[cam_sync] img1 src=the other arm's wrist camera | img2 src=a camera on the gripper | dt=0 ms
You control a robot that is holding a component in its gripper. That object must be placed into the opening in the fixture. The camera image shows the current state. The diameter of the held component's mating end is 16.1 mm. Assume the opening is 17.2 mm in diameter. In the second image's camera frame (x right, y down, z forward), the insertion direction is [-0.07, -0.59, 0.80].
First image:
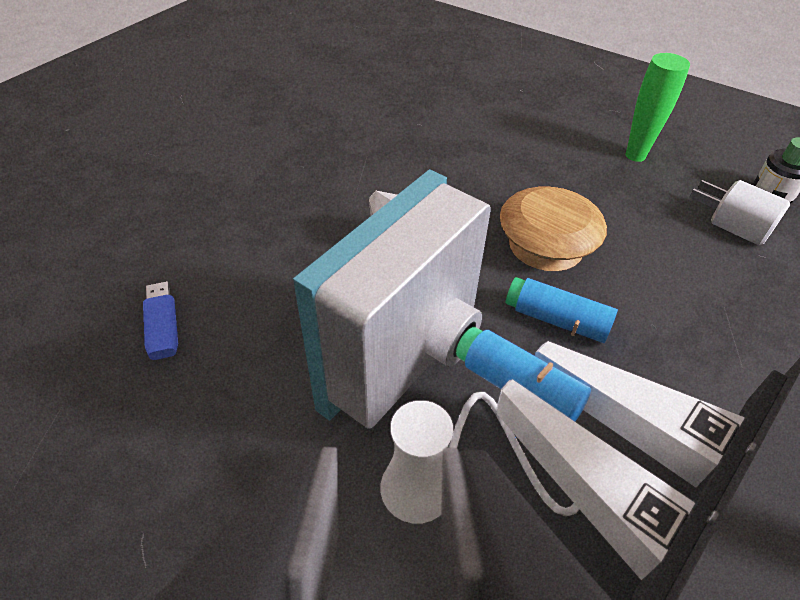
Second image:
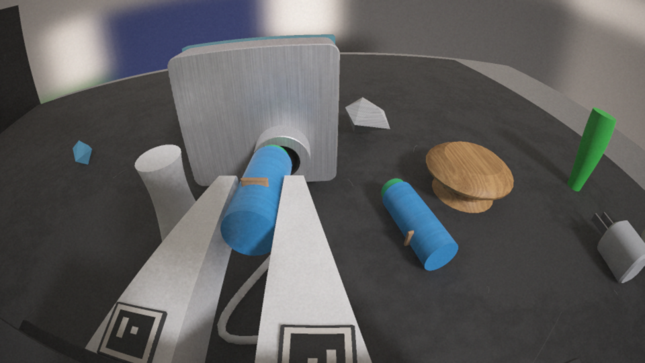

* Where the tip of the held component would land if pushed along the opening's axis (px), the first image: [461, 339]
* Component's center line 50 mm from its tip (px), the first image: [563, 399]
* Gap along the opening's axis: 3 mm
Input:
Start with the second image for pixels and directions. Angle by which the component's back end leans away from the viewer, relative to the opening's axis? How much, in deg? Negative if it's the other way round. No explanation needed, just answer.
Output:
-5.2
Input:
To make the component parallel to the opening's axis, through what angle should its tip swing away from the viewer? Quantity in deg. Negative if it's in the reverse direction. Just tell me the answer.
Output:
-5.2
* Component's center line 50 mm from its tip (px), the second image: [252, 221]
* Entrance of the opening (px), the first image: [464, 339]
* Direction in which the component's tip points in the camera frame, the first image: [-0.74, -0.44, 0.51]
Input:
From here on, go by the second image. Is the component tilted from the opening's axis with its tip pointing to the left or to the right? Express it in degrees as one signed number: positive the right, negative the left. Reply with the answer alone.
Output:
5.2
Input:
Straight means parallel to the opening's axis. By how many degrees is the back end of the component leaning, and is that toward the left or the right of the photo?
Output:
5.2°, toward the left.
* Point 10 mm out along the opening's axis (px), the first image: [482, 350]
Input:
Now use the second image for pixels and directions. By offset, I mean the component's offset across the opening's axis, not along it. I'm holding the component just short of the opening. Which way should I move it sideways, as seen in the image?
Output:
Right.
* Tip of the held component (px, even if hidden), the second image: [273, 158]
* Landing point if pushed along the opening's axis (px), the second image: [273, 155]
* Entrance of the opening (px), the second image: [281, 162]
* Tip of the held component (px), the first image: [466, 342]
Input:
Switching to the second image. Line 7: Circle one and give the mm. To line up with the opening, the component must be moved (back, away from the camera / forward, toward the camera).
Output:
Back, away from the camera, 3 mm
